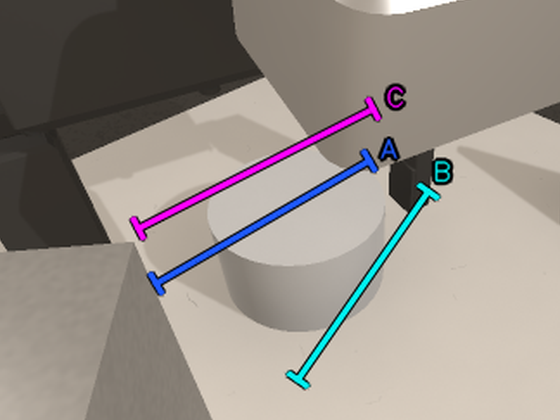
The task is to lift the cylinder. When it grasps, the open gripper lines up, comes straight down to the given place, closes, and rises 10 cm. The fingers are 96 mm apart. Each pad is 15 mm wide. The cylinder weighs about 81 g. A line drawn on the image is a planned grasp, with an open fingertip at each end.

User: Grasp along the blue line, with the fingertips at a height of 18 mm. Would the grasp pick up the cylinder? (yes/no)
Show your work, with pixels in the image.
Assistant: Open fingertips: [156, 283] and [369, 160]
Way in: clear.
The fingers overlap it by 15 mm from their tips.
Width at the pads: 56 mm
Once gripped, the pads press on it about 15° from head-on.
Weight: about 81 g
Center of mass: [302, 236], 14 mm horizontally from the middle of where it's gripped
The pads can hold that.
Answer: yes
